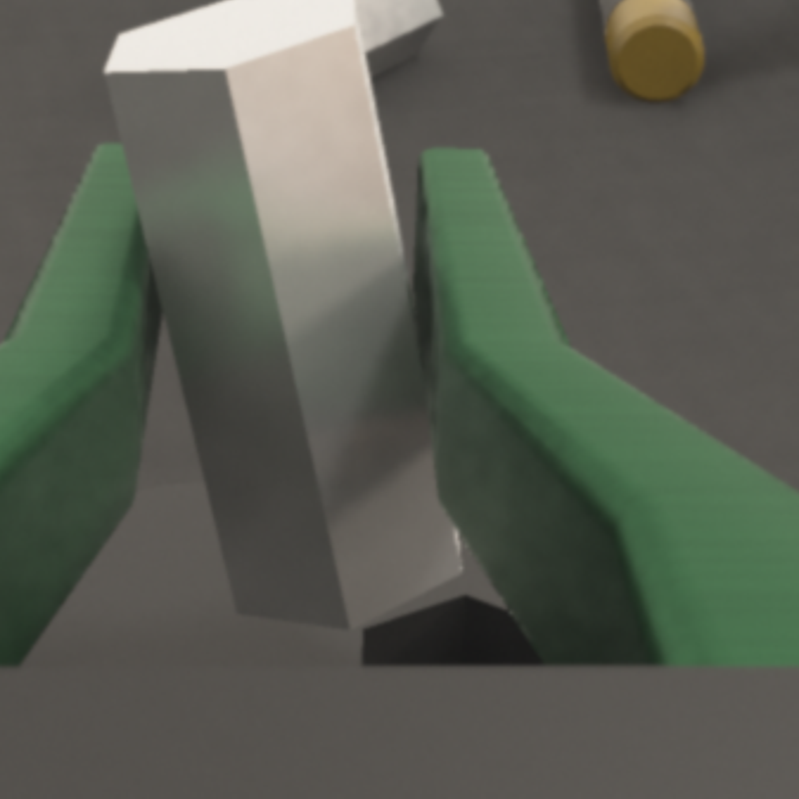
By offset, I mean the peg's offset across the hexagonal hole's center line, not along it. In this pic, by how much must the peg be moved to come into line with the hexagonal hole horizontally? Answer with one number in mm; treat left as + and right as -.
-7.3 mm
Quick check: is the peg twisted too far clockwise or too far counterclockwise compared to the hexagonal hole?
counterclockwise
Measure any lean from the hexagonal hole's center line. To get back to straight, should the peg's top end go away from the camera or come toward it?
Toward
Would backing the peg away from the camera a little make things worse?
No
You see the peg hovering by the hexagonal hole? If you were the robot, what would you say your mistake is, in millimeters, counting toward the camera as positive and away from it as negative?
+2.0 mm
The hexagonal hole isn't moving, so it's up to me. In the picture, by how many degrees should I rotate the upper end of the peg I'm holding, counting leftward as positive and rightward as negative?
-13°
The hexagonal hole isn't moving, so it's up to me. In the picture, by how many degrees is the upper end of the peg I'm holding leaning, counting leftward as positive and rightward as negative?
13°
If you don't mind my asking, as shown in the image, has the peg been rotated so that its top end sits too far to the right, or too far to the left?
Its top end sits 13° too far to the left.
